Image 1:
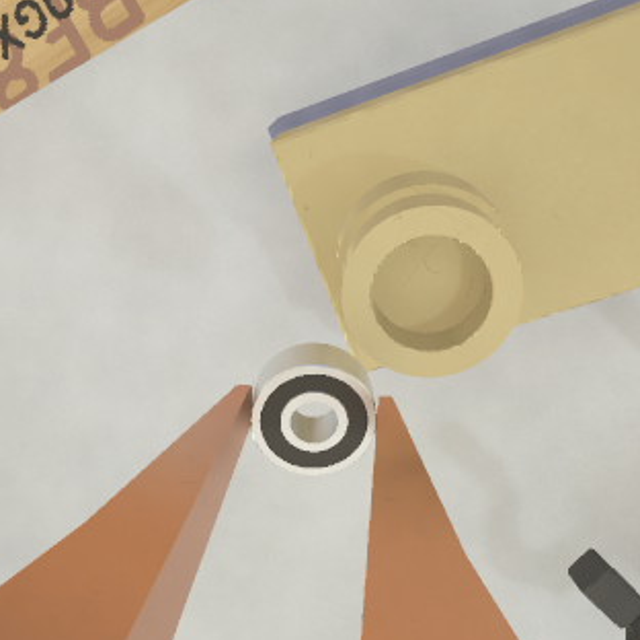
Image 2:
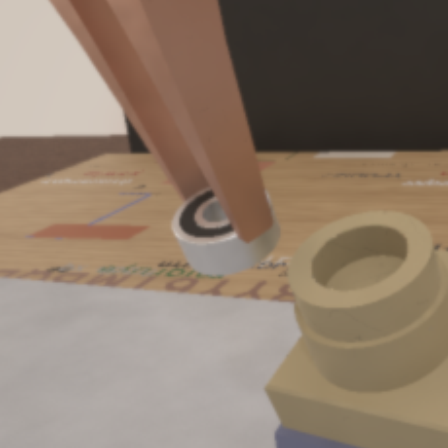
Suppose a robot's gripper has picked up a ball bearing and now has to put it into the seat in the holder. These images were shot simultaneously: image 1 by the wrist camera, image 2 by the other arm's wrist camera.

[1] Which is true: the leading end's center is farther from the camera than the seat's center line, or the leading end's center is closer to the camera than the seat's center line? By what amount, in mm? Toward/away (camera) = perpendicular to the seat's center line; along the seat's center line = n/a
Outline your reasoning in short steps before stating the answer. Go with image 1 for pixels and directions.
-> Image 1: leading end at [313, 397], seat at [431, 296]
Image 2: leading end at [233, 242], seat at [359, 255]
Let g be the gap along the axis, d the offset away from image 1's camera, and s the offset to the right in image 1
s ≈ -26.6 mm
In image 1 it looks 14.7 mm out along the axis: 0.35 g + 0.91 d + 0.23 s = 14.7
In image 2 it looks 14.3 mm out along the axis: 0.8 g - 0.33 d - 0.49 s = 14.3
Solving: g = 9.5 mm, d = 19.2 mm
=> 19.2 mm farther
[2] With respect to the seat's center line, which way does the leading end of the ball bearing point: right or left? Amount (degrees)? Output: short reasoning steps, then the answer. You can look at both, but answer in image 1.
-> Leading end at [313, 397]
10 mm back along its center line: [314, 419]
If it were straight, that would be at [310, 420]
The difference has a component of 3.6 px right
At about 4.82 px/mm, that's 3.6 / 4.82 = 0.7 mm
Its tail end leans asin(0.7 / 10) = 4° that way, so its leading end points left
=> 4° left
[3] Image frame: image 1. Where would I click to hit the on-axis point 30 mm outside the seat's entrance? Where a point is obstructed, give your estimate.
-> [446, 352]
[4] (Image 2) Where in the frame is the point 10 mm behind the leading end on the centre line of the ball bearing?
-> [222, 213]
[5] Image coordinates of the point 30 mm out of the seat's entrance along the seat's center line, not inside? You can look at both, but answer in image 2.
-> [327, 162]
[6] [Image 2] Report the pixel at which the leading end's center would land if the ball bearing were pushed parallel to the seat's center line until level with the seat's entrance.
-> [245, 268]
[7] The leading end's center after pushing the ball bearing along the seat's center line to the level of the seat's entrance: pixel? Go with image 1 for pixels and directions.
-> [316, 378]
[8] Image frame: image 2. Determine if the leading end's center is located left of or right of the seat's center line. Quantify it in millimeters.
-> 29.7 mm left
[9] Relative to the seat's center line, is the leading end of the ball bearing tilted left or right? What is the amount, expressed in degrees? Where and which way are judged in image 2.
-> 2° left
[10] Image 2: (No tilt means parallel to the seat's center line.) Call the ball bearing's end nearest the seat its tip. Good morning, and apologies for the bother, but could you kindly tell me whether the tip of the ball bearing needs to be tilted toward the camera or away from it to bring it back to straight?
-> Toward
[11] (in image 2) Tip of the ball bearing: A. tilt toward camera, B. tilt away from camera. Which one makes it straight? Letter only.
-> A
